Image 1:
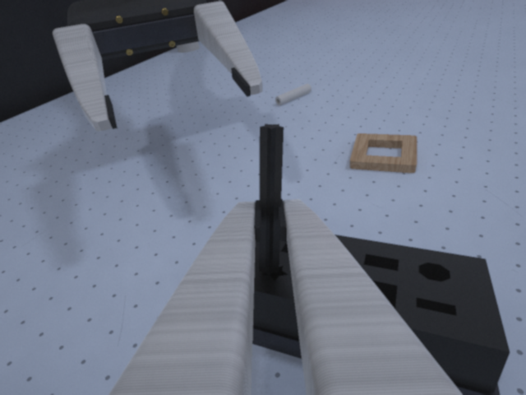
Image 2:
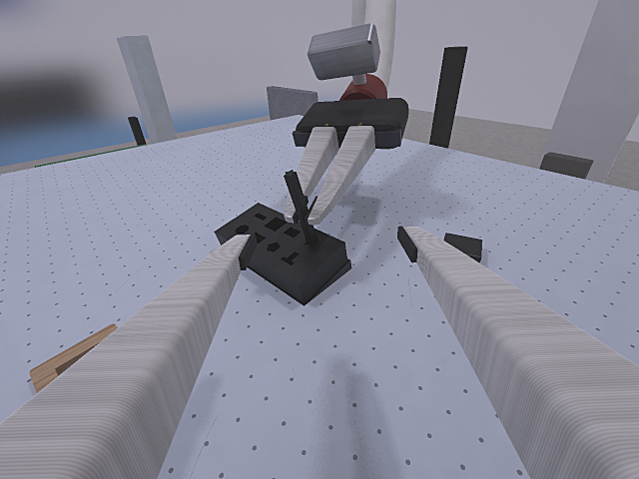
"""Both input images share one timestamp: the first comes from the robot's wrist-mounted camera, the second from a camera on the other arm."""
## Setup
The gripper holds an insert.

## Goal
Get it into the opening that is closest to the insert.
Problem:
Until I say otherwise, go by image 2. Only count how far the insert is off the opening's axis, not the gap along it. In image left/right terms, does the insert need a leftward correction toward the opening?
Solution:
Yes

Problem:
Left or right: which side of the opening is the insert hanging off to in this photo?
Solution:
right

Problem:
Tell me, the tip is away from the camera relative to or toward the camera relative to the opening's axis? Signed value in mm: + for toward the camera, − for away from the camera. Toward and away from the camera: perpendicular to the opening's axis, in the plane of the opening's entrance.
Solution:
2

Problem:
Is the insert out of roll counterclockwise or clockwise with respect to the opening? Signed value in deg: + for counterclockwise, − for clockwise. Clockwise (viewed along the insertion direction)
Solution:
1
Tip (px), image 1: [269, 269]
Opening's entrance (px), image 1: [274, 271]
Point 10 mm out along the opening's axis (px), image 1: [274, 253]
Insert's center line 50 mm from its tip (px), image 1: [271, 166]
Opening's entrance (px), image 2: [310, 241]
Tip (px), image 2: [312, 242]
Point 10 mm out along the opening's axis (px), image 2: [308, 232]
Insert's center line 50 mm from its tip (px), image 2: [296, 192]
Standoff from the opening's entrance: 0 mm
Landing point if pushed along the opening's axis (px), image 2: [312, 242]
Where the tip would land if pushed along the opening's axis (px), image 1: [269, 270]

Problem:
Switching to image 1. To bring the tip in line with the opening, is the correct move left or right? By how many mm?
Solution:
Right, 3 mm
